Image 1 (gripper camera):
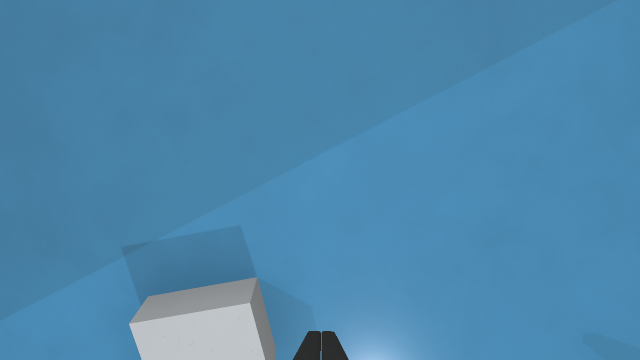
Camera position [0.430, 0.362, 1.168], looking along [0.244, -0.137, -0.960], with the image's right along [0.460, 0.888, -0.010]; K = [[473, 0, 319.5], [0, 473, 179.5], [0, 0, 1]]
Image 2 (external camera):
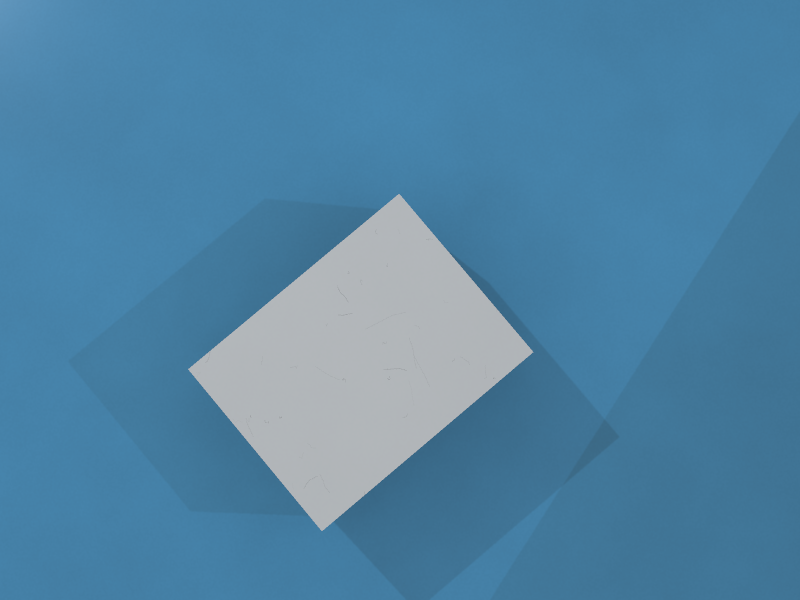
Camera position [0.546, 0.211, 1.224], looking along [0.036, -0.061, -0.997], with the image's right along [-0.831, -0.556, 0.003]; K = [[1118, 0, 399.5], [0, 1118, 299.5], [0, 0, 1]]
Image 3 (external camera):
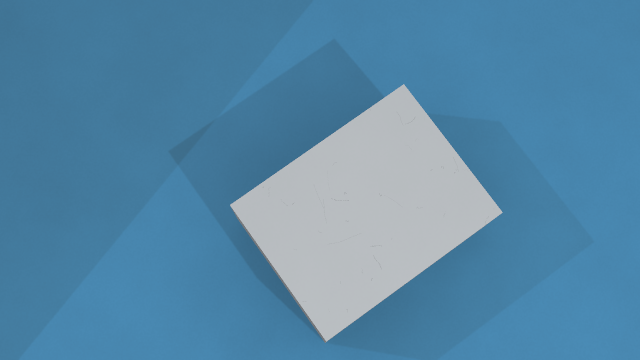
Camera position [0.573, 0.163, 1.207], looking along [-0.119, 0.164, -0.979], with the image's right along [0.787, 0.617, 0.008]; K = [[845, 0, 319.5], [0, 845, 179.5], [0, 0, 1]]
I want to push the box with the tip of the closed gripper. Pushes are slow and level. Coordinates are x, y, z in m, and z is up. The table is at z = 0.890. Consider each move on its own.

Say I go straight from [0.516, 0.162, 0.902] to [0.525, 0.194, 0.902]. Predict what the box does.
It slides, and turns clockwise by about 15° (seen from above).

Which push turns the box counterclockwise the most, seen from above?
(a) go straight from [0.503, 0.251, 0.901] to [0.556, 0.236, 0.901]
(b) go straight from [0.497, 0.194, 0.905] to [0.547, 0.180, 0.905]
(b)

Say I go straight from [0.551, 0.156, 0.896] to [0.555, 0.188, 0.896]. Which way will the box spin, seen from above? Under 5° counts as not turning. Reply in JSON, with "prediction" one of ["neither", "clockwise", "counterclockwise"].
{"prediction": "neither"}

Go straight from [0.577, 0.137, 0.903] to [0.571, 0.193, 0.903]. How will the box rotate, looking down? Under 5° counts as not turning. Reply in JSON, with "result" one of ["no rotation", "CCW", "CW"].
{"result": "CCW"}

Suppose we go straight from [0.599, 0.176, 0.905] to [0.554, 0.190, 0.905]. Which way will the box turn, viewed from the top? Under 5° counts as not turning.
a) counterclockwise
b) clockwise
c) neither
b

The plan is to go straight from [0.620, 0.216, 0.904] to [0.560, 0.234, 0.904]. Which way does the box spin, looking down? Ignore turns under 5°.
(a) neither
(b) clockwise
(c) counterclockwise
c

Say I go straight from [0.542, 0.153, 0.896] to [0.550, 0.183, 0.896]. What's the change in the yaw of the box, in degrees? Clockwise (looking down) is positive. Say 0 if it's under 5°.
0

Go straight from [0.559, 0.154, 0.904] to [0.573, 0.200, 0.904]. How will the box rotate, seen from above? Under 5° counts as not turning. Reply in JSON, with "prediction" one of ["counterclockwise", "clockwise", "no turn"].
{"prediction": "counterclockwise"}
